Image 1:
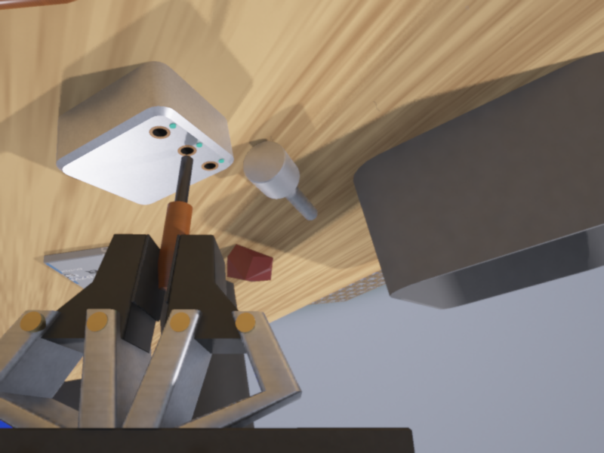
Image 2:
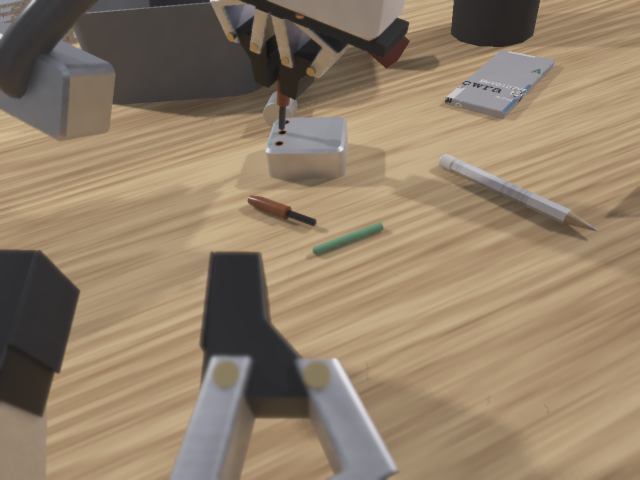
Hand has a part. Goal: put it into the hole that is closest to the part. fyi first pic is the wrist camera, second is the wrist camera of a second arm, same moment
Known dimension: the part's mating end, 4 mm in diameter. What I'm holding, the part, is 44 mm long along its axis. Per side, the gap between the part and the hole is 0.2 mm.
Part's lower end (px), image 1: (187, 157)
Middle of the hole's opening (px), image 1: (187, 150)
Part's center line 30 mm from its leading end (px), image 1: (174, 242)
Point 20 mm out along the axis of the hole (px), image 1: (193, 203)
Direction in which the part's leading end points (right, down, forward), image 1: [0.00, -0.92, 0.39]
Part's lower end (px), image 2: (281, 128)
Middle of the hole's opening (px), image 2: (282, 132)
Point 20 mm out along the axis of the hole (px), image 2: (278, 102)
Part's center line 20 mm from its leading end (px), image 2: (283, 100)
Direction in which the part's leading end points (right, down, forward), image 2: [-0.11, 0.65, 0.76]
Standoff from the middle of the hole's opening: 3.1 mm
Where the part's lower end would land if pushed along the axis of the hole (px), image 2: (282, 132)
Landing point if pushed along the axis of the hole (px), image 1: (186, 149)
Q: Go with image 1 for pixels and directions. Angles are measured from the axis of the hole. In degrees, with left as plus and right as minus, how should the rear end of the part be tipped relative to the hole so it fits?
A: -13°
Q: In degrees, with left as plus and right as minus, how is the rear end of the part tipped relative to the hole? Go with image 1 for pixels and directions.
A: +13°
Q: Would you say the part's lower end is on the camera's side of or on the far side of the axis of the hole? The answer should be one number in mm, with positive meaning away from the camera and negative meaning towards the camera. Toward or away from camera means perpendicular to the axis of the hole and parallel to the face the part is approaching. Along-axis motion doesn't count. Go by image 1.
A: -0.5
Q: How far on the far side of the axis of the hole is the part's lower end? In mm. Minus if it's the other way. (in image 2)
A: -0.4
